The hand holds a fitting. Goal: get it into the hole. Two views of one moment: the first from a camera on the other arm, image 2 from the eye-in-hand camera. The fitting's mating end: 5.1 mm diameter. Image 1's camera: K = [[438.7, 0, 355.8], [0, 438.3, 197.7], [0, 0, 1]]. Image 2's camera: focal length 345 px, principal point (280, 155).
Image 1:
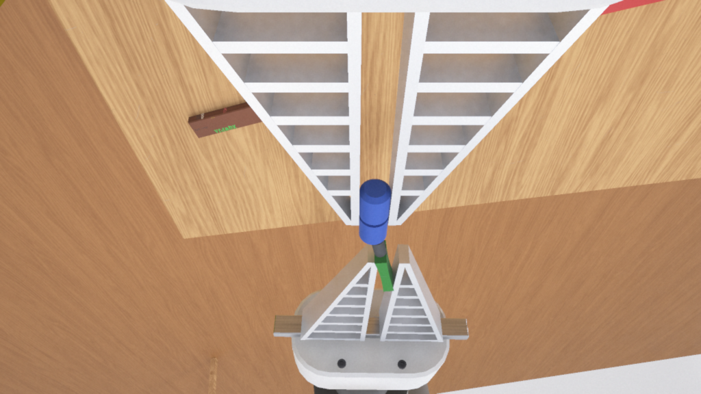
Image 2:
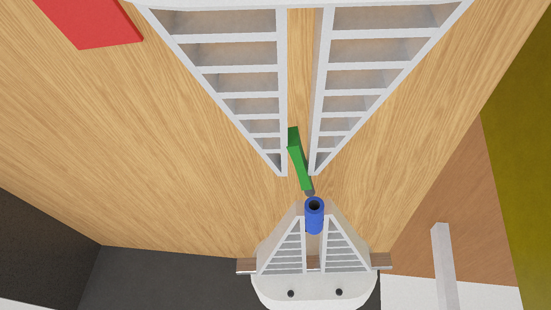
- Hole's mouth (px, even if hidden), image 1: (372, 232)
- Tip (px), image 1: (376, 239)
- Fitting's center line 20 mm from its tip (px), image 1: (382, 261)
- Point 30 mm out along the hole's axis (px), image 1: (370, 269)
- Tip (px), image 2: (310, 192)
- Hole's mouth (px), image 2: (314, 205)
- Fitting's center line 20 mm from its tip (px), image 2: (302, 169)
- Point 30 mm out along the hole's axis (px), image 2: (314, 172)
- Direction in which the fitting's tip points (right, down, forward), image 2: [0.23, 0.60, 0.77]
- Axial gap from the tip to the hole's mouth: 8.8 mm
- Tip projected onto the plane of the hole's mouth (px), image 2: (310, 201)
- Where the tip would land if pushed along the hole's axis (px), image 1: (377, 227)
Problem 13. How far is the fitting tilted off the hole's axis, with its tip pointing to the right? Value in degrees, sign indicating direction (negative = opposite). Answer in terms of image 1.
-9.1
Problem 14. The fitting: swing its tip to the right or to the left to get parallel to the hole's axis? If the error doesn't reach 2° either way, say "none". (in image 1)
Right
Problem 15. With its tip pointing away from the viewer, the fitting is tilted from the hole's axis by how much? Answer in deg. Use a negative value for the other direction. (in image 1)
-3.3
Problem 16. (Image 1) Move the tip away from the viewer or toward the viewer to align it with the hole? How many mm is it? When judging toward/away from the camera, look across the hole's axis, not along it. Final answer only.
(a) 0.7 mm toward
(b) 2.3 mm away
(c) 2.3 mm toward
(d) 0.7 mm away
c
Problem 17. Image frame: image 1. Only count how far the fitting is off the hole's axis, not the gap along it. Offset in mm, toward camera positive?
-2.3 mm
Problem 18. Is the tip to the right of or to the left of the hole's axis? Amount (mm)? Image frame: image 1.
1.7 mm right
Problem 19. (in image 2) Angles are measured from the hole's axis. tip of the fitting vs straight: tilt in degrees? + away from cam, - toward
-1.8°
